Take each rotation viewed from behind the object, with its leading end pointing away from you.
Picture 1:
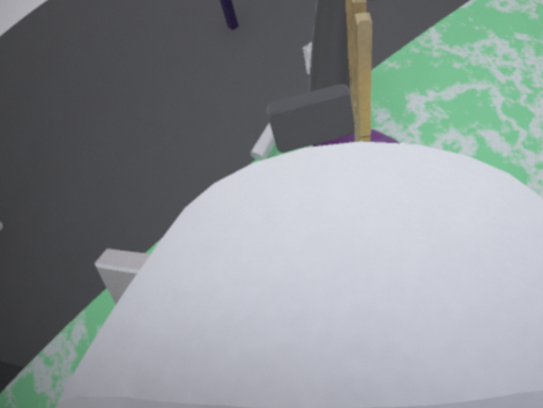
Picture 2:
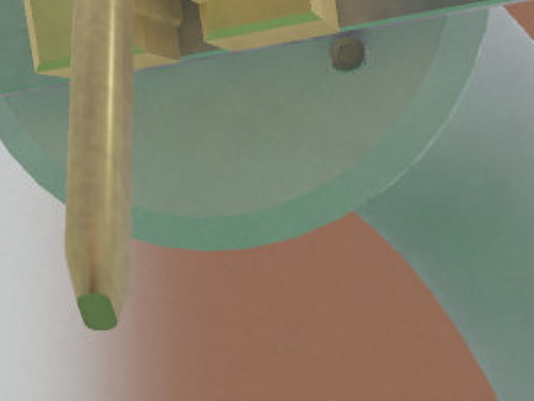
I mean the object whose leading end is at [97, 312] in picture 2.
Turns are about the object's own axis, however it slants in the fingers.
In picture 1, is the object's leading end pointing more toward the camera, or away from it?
away

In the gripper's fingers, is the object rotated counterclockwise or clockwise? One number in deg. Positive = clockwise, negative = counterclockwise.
-6
